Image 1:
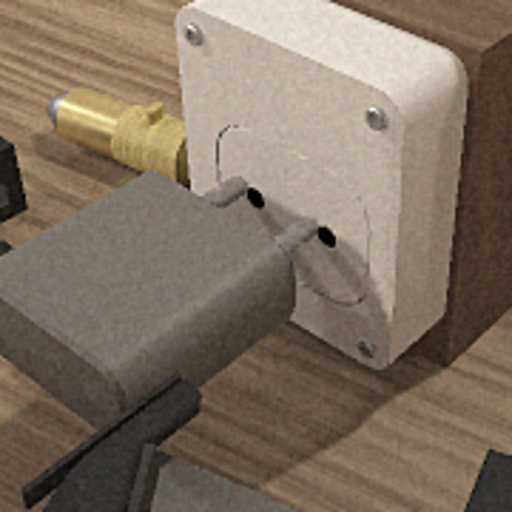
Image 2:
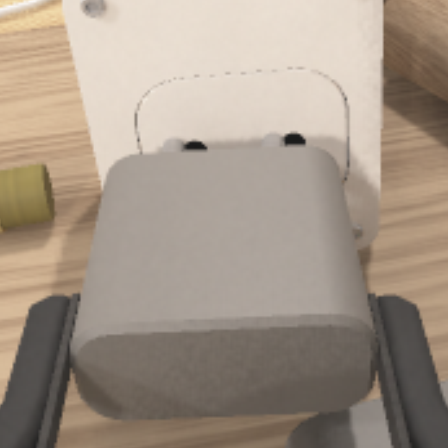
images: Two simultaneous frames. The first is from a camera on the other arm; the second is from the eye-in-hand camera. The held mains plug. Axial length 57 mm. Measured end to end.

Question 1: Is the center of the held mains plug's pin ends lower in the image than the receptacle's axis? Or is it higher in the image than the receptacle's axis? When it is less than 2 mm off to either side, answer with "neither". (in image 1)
higher
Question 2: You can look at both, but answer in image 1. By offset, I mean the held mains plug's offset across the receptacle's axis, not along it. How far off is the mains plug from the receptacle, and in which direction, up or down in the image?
3.8 mm up
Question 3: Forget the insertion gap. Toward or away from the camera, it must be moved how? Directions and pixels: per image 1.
Toward the camera
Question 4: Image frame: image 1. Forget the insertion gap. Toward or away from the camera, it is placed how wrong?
Too far away from the camera
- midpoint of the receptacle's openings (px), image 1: (290, 216)
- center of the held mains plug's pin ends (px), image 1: (275, 204)
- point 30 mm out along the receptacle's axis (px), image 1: (179, 293)
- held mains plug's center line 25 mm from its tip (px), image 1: (183, 265)
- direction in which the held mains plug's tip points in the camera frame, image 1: [0.62, -0.49, 0.61]
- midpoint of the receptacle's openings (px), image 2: (243, 147)
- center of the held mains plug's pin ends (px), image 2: (223, 143)
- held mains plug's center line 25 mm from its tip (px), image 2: (223, 224)
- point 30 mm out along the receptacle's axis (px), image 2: (247, 247)
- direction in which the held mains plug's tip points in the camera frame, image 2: [0.00, -0.55, 0.83]
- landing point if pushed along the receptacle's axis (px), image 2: (223, 142)
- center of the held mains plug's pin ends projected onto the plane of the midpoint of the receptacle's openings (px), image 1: (275, 203)
